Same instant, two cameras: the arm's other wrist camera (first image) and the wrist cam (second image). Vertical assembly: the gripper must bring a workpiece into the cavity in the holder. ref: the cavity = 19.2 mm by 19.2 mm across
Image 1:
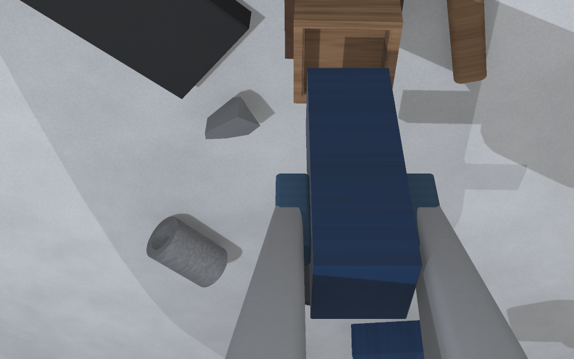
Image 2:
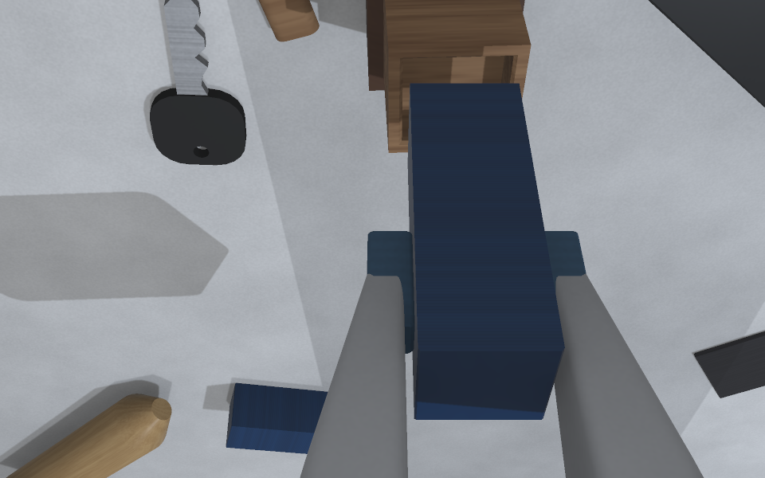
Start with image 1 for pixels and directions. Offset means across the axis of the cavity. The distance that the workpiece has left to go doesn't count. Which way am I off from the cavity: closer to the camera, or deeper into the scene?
Deeper into the scene.

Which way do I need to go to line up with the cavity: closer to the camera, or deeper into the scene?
Closer to the camera.

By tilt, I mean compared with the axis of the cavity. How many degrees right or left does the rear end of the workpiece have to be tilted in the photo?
2° left.

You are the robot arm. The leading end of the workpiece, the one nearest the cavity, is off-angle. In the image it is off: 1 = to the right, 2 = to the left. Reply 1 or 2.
2
